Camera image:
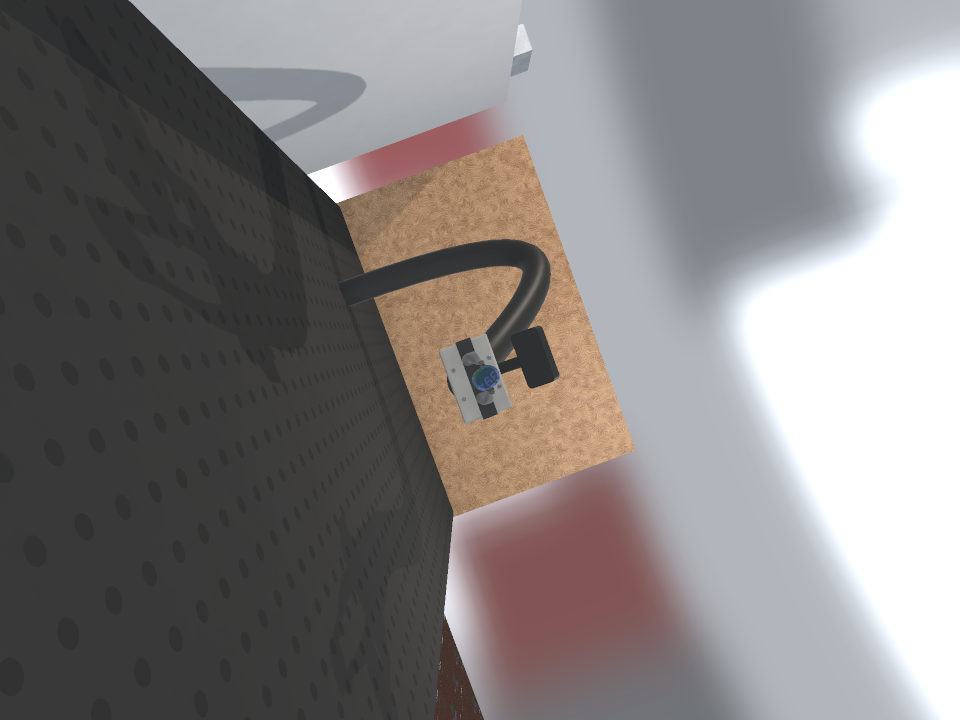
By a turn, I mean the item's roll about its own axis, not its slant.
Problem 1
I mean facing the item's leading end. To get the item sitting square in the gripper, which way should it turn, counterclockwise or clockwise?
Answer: Clockwise
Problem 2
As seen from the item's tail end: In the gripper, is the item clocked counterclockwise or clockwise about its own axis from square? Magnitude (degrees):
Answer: Clockwise, 21°
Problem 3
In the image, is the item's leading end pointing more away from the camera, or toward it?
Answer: Toward
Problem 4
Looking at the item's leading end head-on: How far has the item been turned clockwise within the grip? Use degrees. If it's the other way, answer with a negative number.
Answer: -21
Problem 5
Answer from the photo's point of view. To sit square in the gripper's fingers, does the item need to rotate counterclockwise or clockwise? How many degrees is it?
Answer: Clockwise, 21°
